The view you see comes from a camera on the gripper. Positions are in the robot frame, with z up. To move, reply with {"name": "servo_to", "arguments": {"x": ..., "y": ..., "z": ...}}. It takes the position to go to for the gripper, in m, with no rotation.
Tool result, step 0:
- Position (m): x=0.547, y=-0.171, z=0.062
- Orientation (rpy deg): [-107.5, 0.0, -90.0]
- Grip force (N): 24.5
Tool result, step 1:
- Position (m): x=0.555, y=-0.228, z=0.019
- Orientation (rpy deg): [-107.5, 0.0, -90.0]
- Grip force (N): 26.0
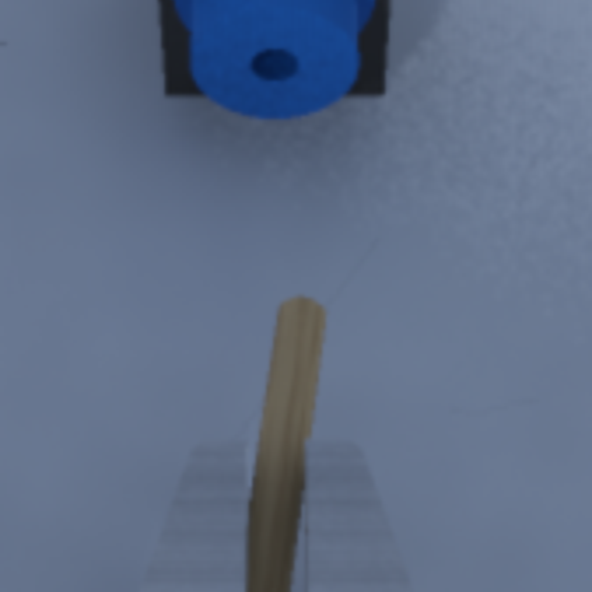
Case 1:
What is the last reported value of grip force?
26.0 N
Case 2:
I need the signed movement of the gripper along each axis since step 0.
x=0.008, y=-0.057, z=-0.043
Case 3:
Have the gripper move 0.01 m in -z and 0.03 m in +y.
{"name": "servo_to", "arguments": {"x": 0.555, "y": -0.198, "z": 0.009}}
